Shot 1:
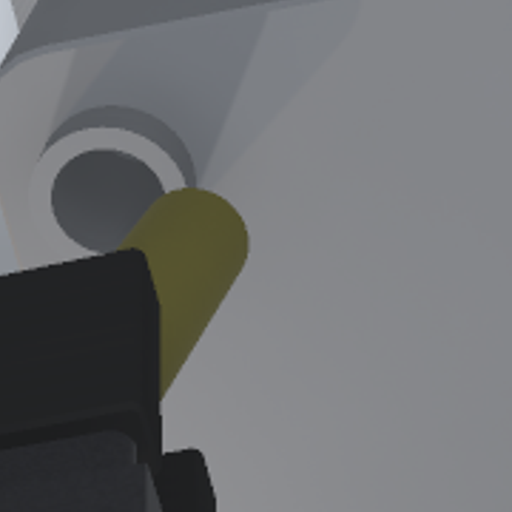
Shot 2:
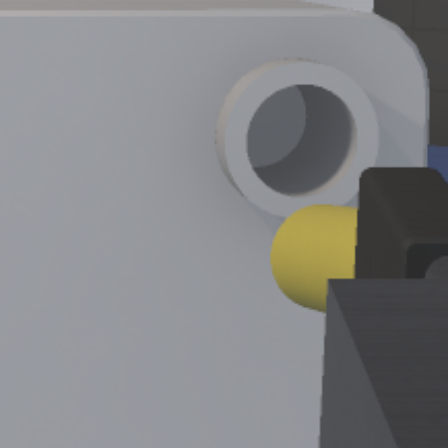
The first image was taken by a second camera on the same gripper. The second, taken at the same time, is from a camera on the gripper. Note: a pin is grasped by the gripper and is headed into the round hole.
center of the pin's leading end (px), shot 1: (194, 240)
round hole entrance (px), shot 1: (108, 202)
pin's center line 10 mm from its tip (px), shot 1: (172, 270)
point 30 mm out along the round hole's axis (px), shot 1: (67, 313)
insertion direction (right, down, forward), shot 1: [0.20, -0.49, 0.85]
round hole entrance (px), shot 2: (302, 141)
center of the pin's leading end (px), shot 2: (320, 256)
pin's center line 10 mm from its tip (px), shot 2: (349, 262)
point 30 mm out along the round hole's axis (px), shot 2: (360, 172)
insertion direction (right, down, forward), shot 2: [-0.12, -0.19, 0.97]
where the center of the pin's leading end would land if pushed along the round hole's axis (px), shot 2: (295, 237)
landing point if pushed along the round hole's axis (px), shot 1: (207, 190)
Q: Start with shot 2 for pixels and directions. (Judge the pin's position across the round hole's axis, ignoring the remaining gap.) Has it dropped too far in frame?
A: Yes
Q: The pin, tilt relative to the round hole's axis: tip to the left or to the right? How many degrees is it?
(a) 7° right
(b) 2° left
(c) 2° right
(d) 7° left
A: d
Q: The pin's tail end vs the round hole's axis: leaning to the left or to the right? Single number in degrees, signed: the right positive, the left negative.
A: 7
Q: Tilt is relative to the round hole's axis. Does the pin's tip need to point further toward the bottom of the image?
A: No
